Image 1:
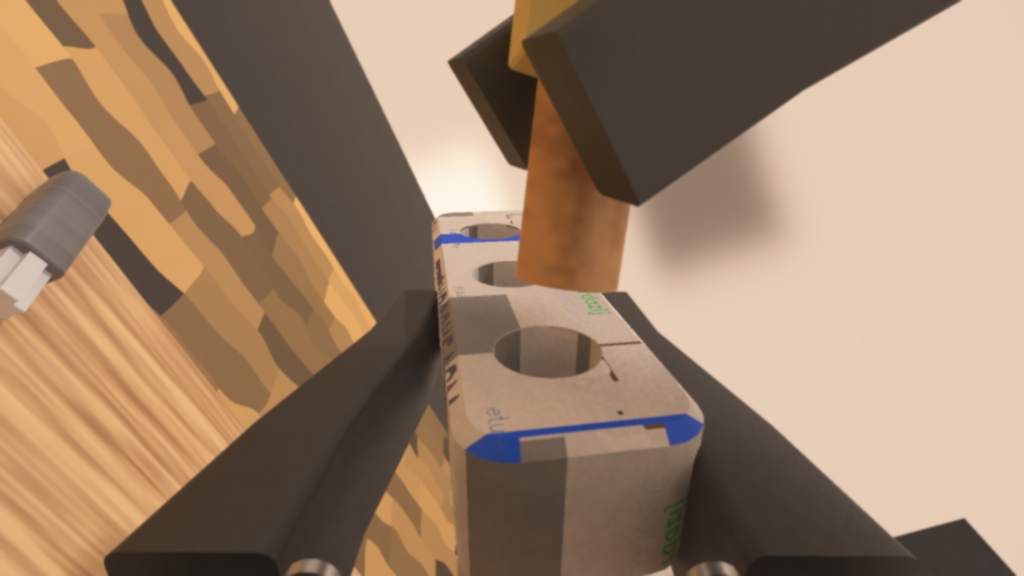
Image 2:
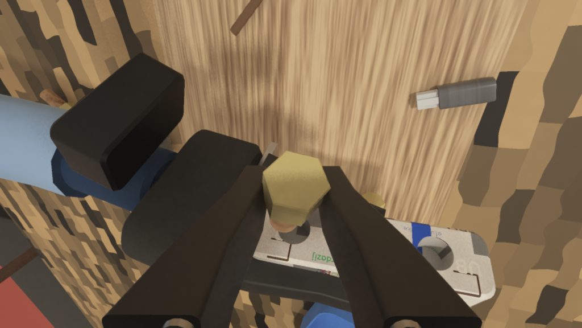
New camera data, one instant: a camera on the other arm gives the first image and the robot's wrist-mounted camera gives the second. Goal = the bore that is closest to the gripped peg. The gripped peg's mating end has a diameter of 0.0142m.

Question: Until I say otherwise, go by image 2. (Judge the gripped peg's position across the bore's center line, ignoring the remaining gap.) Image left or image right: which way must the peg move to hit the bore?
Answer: Image right

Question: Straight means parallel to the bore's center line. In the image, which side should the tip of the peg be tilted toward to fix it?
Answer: Right

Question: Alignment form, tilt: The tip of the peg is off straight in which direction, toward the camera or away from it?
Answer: The tip is off straight by 11° away from the camera.

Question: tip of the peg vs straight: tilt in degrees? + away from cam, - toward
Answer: +11°
